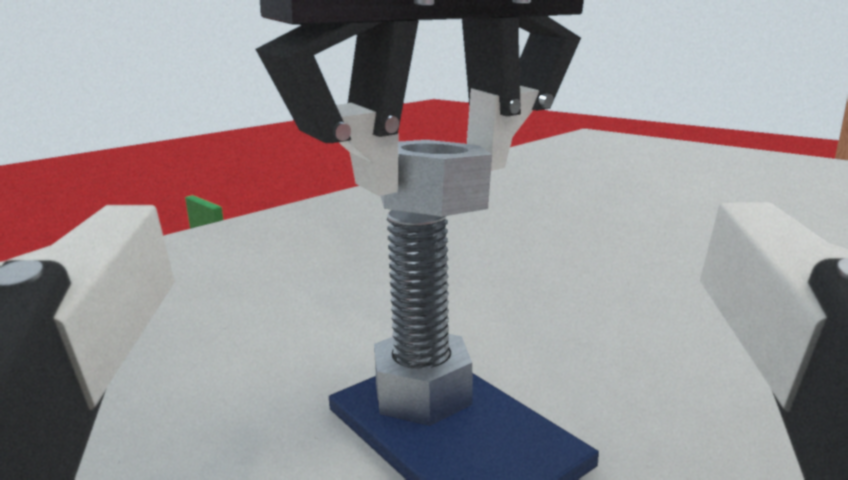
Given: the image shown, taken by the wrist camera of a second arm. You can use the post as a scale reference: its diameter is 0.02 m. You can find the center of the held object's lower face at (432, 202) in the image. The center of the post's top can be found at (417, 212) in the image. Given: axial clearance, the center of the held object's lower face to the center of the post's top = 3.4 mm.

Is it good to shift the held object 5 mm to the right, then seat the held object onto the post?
Not yet. That move goes the wrong way. Tilt the held object's tail end 4° to the left and 3° nearer to the camera, pivoting on its bottom. Shift the held object 5 mm to the left. Then slide it straight on.
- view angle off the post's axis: 73°
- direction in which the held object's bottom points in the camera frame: [-0.04, 0.96, 0.29]
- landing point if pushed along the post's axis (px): (432, 212)
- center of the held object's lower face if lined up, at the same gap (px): (416, 201)
